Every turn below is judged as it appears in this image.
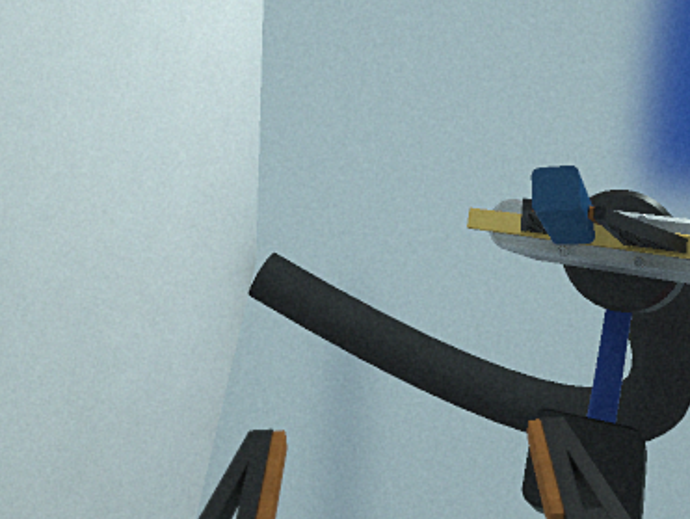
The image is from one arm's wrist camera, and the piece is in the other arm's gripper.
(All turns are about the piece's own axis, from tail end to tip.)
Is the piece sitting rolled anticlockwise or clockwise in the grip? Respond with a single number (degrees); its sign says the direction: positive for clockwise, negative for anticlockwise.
-11
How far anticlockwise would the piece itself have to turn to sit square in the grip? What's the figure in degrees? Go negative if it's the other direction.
-11
